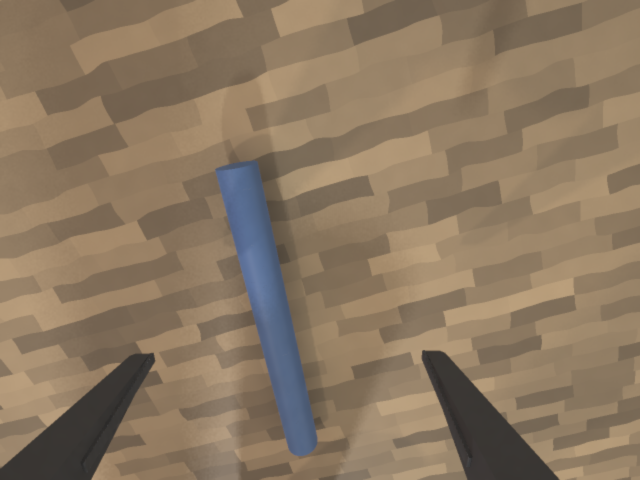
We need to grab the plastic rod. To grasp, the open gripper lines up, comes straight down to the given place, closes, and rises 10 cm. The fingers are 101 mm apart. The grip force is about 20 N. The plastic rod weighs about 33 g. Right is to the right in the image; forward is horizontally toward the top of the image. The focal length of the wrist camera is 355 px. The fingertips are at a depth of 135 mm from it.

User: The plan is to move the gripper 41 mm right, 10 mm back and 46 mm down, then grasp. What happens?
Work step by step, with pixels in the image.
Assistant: Open fingertips: [277, 310] and [473, 309]
Their height above the table: -2 mm
Way in: a finger hits the plastic rod at [273, 335].
Answer: A finger hits the plastic rod on the way in.
